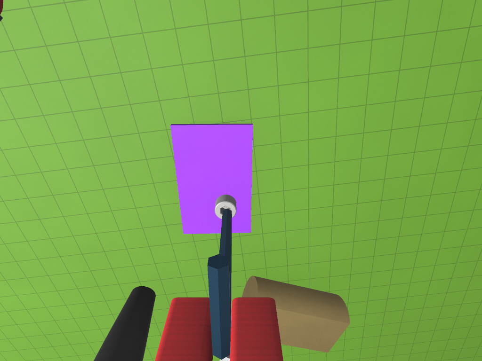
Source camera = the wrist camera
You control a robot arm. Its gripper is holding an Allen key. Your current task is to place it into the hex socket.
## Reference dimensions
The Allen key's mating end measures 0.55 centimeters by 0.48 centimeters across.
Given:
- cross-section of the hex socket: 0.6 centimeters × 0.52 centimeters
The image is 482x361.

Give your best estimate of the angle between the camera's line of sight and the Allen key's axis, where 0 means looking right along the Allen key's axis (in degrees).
27
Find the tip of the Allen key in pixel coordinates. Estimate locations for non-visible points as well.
(227, 212)
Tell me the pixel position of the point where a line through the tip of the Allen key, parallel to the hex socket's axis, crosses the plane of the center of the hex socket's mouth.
(227, 210)
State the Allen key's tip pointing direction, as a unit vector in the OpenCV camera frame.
[-0.03, -0.35, 0.94]
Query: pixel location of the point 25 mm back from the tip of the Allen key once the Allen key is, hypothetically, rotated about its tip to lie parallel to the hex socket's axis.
(226, 244)
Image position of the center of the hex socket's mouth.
(225, 211)
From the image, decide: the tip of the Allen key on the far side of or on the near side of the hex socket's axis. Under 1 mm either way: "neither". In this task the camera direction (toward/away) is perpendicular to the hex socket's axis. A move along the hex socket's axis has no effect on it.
neither
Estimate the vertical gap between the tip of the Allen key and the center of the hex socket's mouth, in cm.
0.19
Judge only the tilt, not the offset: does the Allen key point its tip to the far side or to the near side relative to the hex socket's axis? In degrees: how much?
6° to the far side
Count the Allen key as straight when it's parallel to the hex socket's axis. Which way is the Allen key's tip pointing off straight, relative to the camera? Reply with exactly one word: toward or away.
away
